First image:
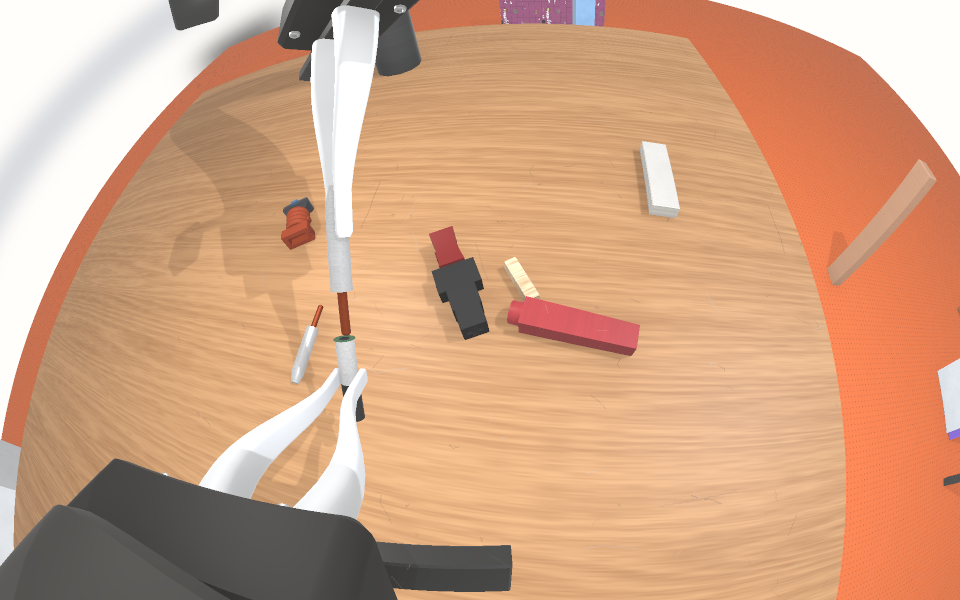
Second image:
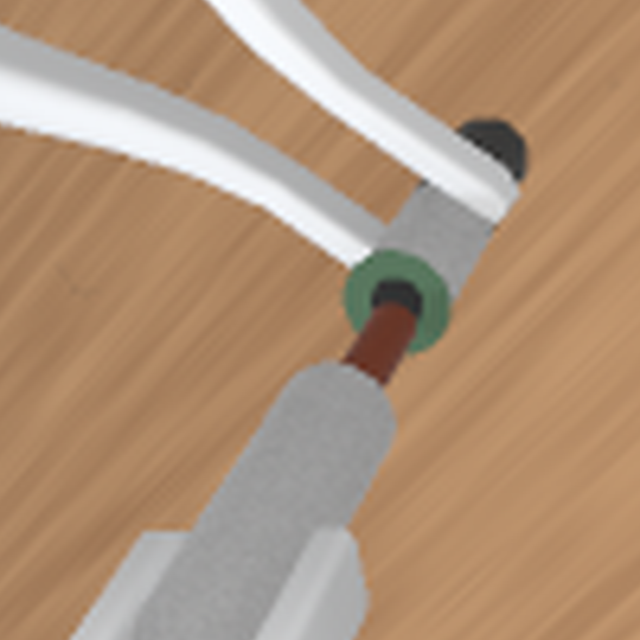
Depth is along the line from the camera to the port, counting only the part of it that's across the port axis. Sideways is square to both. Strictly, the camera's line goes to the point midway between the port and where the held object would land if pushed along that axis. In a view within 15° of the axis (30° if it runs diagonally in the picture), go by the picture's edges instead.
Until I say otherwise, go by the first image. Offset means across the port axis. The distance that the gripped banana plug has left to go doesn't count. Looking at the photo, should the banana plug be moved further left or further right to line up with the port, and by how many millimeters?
Further left, 1.1 mm

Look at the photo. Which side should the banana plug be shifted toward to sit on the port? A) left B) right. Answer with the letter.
A
